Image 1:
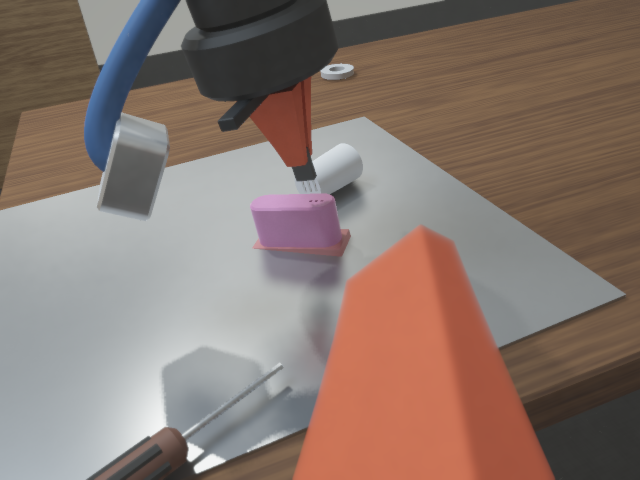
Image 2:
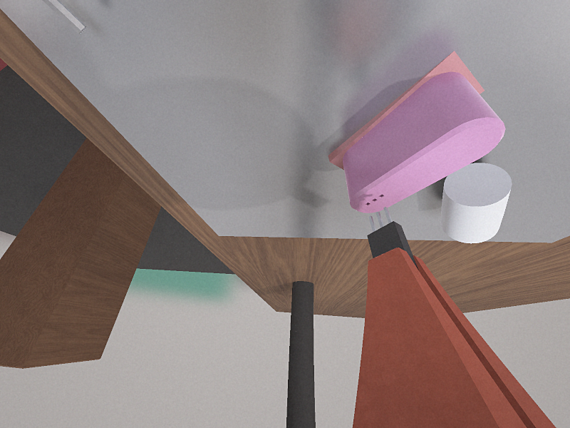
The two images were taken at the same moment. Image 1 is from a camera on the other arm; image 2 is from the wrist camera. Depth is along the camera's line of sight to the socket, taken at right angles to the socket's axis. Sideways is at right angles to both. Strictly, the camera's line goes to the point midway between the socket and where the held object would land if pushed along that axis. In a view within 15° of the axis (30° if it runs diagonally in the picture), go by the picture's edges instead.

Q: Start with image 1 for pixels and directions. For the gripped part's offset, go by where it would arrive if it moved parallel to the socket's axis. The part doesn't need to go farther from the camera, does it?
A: Yes, it does.

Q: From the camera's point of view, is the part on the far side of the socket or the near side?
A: The near side

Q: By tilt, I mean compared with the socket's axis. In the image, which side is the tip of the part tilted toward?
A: Right

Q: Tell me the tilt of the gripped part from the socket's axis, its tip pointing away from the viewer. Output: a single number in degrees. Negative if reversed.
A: 0

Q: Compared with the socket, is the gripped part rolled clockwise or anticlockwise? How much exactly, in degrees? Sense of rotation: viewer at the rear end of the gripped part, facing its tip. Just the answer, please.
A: Clockwise, 2°

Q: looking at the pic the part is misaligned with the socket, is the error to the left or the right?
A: to the left

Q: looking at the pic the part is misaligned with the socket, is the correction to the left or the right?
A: to the right
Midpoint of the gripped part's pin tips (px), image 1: (311, 191)
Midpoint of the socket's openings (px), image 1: (316, 200)
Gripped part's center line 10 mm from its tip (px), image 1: (306, 176)
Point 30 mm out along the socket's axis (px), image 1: (306, 154)
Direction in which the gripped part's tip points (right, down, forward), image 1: [0.28, 0.81, 0.52]
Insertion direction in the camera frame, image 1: [0.18, 0.84, 0.52]
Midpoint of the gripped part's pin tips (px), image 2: (377, 212)
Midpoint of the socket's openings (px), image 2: (374, 200)
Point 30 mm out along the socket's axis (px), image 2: (391, 269)
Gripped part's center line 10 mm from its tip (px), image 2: (384, 233)
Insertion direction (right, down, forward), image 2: [0.02, -0.84, 0.54]
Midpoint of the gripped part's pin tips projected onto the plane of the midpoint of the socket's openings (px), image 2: (374, 197)
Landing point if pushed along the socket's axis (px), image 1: (313, 202)
